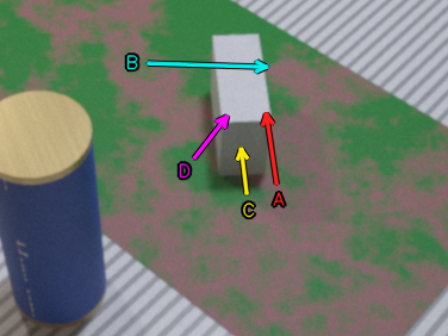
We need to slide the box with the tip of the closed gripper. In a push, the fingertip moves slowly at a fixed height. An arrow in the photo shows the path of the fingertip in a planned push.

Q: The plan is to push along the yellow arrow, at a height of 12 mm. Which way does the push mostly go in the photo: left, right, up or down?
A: up

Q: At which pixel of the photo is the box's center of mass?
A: (238, 104)

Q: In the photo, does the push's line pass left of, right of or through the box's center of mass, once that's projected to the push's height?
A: Through it

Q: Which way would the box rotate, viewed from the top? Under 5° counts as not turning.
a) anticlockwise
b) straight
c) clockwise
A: b
